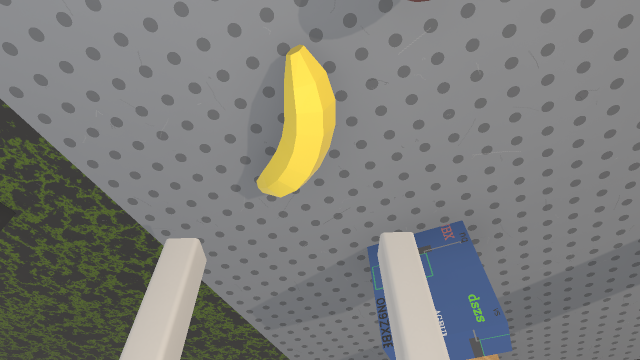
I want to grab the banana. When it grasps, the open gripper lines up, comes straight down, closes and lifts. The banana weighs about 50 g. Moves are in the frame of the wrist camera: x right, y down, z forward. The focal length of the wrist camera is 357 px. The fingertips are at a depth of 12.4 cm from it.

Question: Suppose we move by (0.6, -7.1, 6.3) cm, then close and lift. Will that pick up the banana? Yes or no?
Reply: No

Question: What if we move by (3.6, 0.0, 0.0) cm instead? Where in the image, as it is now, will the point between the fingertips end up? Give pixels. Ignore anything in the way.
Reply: (394, 247)

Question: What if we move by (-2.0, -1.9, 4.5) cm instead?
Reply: (255, 188)
